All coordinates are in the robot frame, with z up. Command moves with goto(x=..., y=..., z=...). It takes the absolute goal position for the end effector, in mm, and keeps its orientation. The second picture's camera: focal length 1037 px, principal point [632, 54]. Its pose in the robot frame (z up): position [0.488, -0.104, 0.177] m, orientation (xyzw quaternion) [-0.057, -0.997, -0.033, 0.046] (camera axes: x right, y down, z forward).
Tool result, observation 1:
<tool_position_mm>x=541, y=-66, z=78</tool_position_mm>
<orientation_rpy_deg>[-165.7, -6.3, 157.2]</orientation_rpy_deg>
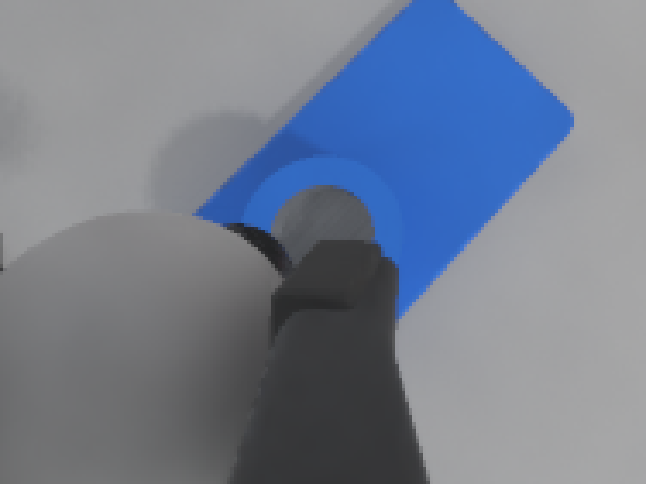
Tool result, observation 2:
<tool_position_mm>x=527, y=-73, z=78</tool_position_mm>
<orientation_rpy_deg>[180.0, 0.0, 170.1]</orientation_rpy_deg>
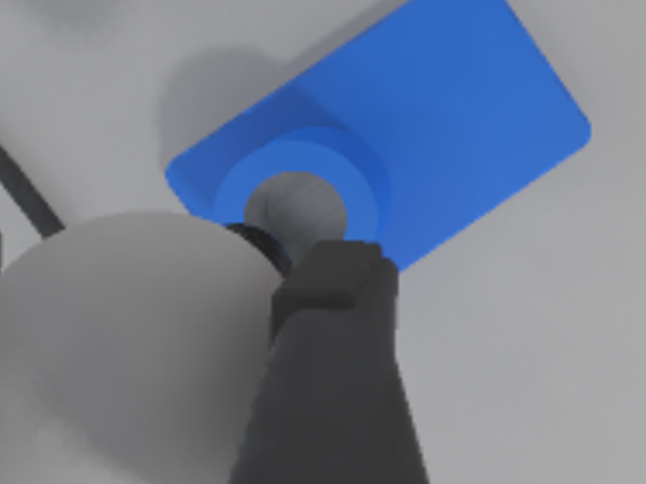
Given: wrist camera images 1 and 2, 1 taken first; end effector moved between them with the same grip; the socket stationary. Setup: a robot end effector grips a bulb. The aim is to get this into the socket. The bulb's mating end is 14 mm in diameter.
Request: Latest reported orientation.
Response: [180.0, 0.0, 170.1]

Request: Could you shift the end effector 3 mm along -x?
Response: goto(x=524, y=-73, z=78)

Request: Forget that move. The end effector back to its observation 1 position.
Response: goto(x=541, y=-66, z=78)

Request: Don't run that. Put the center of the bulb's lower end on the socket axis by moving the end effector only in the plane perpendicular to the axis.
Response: goto(x=527, y=-73, z=78)
